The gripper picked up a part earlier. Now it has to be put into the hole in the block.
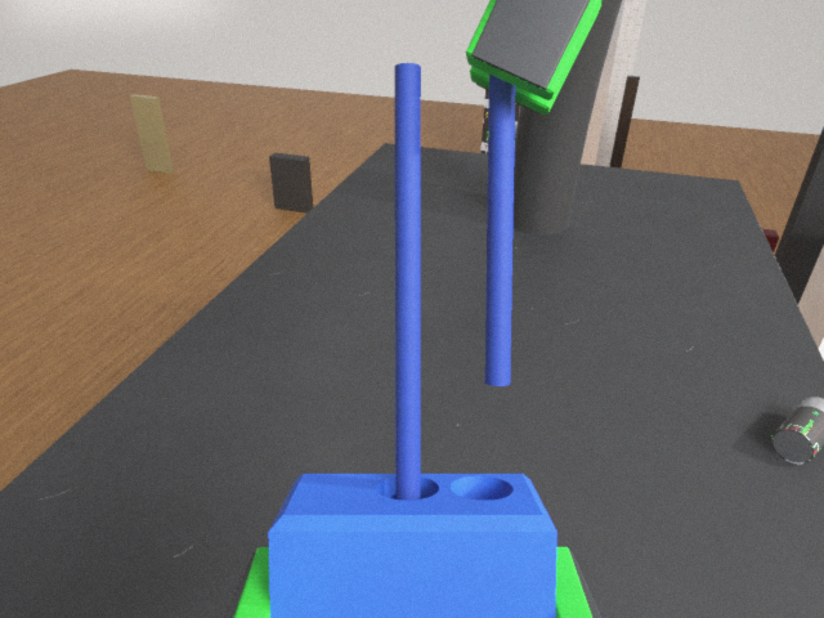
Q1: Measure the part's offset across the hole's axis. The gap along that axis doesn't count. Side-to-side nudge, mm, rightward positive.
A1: -3.0 mm
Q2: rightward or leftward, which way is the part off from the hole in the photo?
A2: rightward
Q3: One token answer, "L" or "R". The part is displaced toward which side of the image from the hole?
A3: R
